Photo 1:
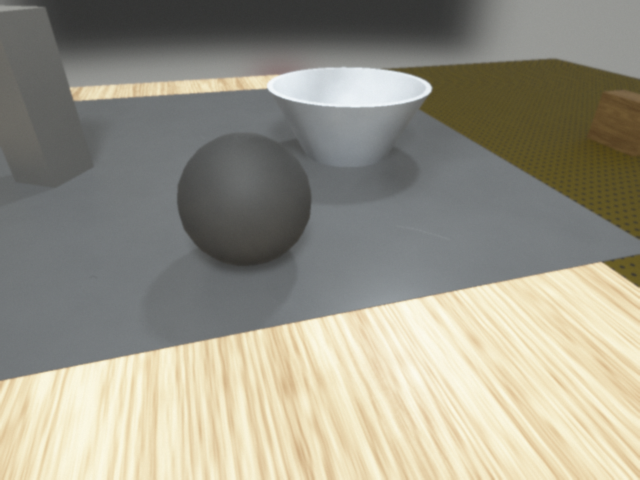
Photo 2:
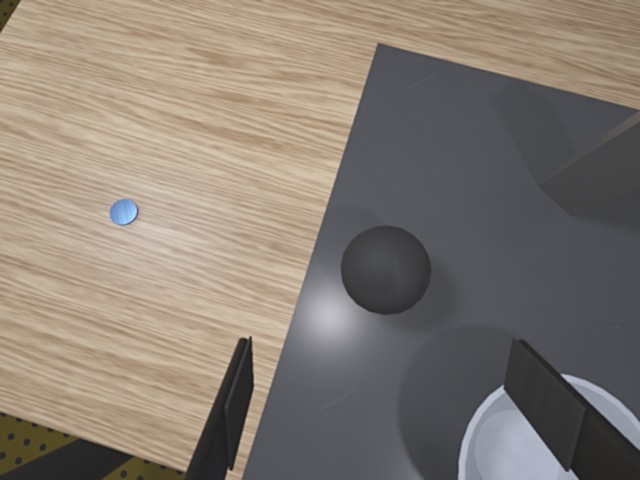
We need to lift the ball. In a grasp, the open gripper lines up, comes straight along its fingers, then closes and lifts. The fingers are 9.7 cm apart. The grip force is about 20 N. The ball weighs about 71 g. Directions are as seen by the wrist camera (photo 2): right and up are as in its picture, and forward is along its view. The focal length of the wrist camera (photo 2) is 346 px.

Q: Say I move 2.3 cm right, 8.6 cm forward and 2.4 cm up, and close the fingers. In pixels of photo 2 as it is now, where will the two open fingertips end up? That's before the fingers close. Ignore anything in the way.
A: (316, 276) and (470, 277)

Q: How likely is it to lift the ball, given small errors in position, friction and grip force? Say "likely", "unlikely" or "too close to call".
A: unlikely

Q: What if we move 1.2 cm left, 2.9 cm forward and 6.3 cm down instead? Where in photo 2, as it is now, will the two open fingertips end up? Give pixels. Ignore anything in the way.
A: (238, 476) and (447, 477)

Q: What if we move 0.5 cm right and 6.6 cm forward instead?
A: (284, 321) and (454, 322)

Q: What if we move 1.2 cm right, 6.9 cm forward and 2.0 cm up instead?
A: (297, 285) and (464, 287)

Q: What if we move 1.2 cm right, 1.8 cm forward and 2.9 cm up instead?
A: (288, 279) and (511, 281)
